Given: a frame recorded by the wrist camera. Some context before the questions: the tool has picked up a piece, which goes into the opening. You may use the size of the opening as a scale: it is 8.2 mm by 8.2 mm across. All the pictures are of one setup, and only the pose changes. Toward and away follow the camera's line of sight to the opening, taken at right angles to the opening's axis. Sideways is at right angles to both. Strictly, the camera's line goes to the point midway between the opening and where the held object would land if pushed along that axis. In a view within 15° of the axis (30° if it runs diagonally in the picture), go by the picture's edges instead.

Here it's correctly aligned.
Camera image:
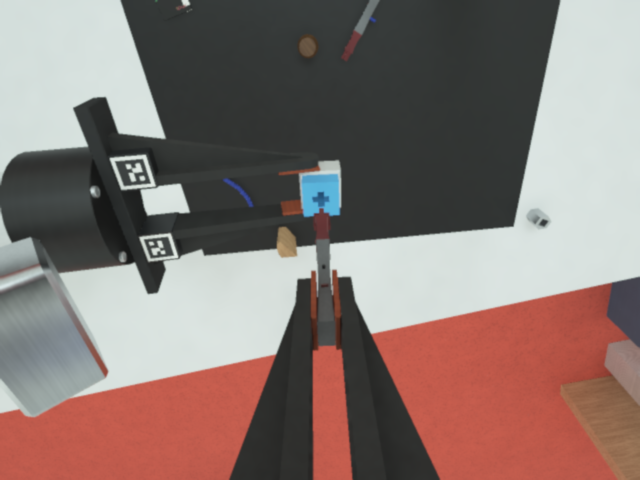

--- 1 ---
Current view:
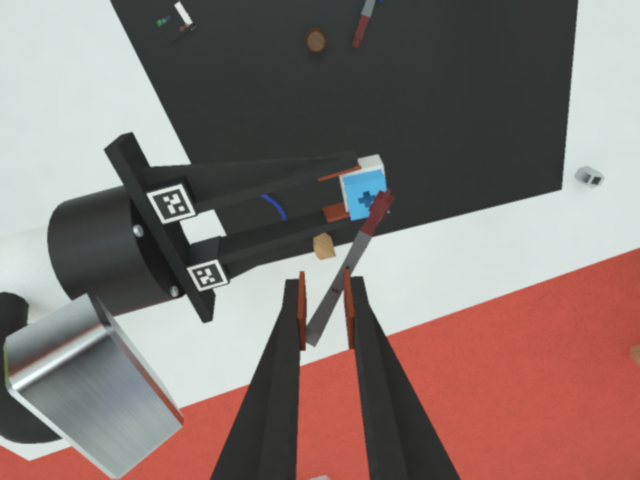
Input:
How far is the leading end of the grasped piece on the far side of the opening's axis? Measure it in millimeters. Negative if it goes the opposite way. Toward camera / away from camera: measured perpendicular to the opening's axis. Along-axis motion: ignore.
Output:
-4.5

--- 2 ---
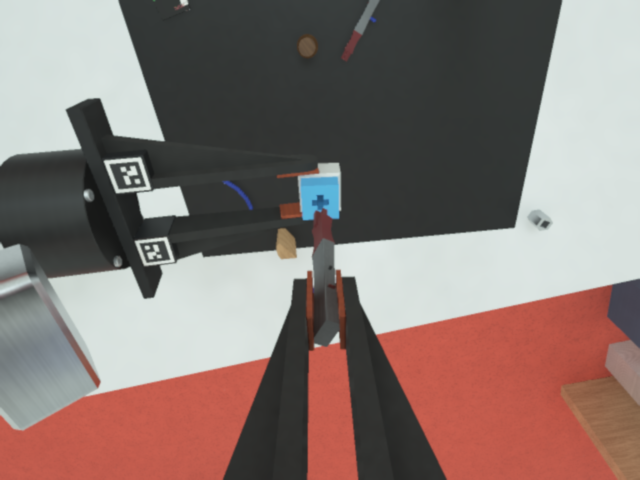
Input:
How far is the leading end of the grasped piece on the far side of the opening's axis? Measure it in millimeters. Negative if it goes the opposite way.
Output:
0.3

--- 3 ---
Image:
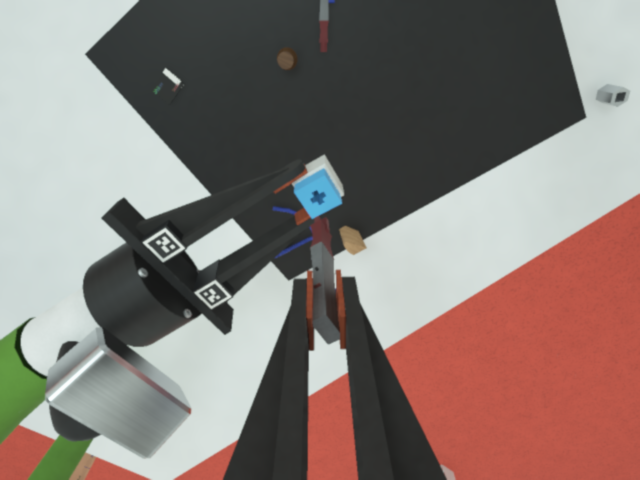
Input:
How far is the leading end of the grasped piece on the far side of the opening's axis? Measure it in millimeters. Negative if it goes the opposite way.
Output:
1.2

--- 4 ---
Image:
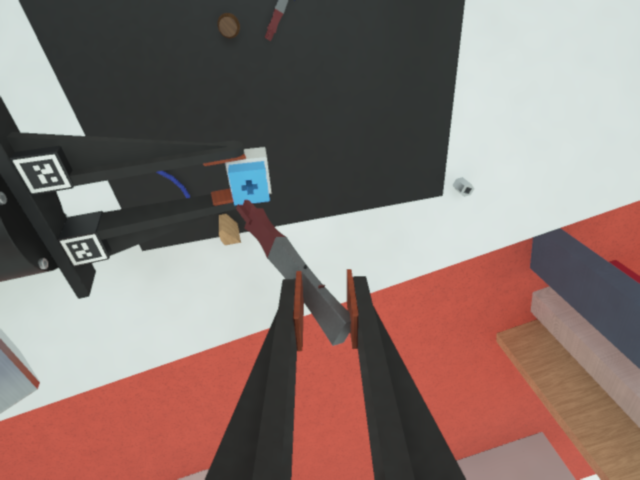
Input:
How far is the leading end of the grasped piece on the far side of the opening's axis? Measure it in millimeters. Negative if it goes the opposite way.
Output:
-6.7

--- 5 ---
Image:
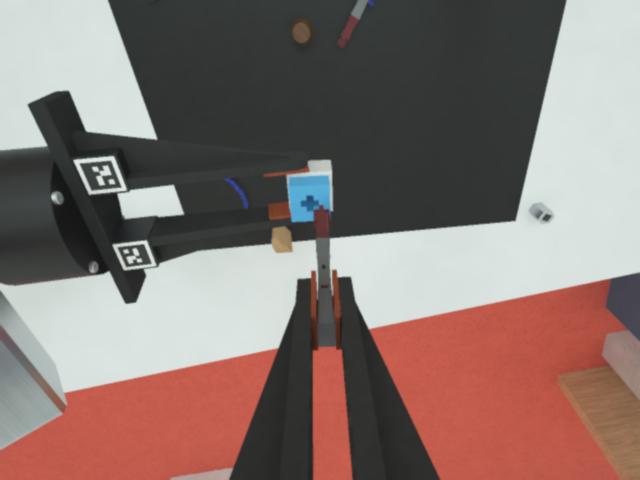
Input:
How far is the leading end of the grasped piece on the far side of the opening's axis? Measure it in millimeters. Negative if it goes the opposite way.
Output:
3.2

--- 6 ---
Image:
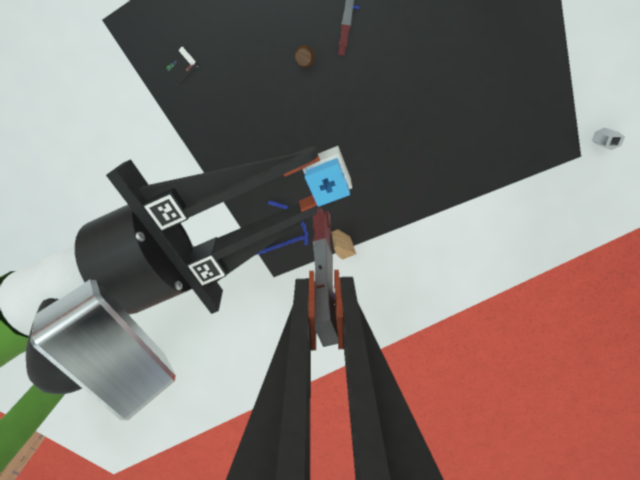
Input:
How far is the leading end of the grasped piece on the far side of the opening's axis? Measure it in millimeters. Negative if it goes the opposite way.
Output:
2.7

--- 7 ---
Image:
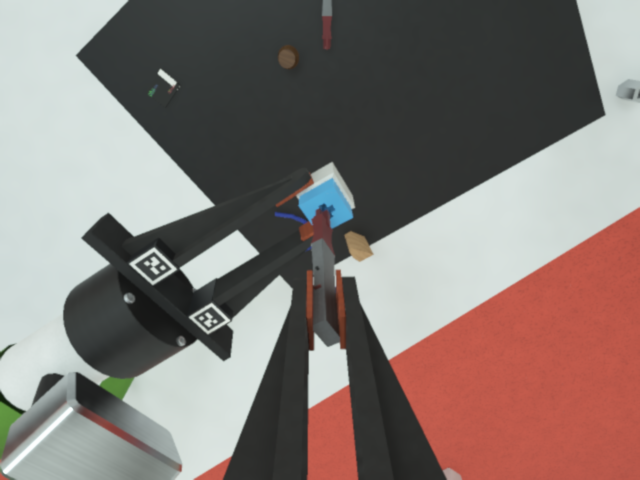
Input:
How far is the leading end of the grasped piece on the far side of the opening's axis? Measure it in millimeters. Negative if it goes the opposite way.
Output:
1.1
